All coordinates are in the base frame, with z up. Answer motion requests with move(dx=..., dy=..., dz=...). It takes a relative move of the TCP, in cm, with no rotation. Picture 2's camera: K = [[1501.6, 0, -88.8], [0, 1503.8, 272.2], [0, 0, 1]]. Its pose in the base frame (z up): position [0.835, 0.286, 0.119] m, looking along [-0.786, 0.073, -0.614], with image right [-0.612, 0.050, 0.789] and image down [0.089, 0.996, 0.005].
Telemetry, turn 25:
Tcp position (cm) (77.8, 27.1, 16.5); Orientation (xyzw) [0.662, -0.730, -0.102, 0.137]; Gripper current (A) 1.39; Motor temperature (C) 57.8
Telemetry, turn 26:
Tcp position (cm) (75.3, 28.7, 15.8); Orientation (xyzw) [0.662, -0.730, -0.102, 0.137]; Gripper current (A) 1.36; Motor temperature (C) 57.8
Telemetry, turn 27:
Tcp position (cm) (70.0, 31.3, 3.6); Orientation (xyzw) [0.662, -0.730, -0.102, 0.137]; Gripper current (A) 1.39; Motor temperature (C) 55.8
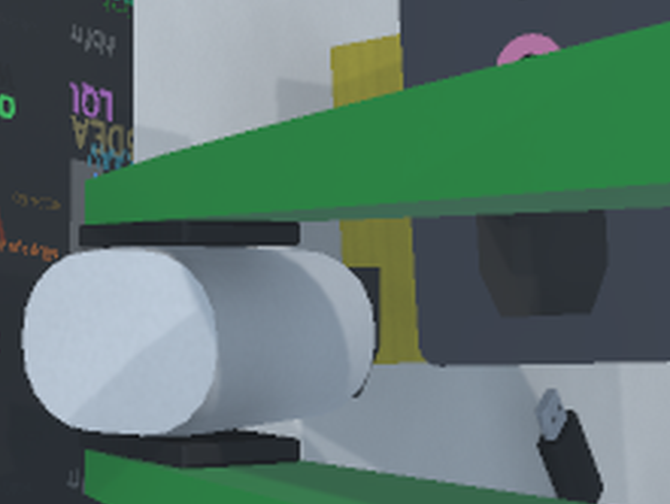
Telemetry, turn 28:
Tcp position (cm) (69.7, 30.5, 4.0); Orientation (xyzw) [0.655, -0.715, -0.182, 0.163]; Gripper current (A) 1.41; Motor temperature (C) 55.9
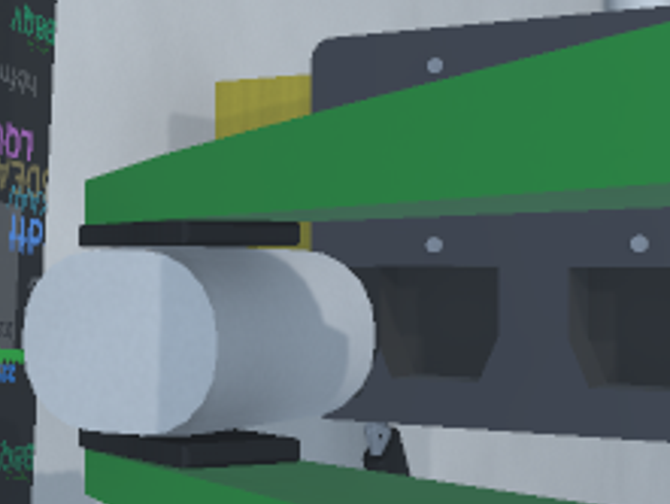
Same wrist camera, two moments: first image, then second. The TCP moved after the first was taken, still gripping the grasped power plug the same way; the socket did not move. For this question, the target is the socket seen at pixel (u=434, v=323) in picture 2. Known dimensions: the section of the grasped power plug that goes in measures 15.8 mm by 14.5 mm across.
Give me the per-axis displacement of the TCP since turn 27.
(-0.3, -0.8, 0.4)
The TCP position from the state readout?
(69.7, 30.5, 4.0)
